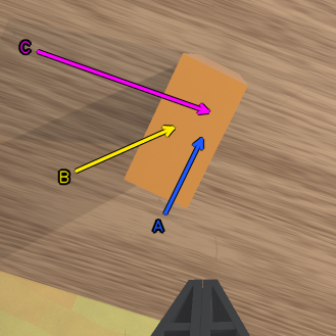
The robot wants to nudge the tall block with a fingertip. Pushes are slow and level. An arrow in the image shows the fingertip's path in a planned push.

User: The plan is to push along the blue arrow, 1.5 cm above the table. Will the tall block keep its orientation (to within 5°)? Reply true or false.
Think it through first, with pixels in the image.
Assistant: The push goes from (165, 213) to (201, 139).
In the image, it goes mostly up.
The center of mass is at (195, 114). Projected to the push's height, it's at (200, 105).
The push's line passes right of the center of mass.
Pushing up, right of the center of mass, turns it counterclockwise.
Answer: false
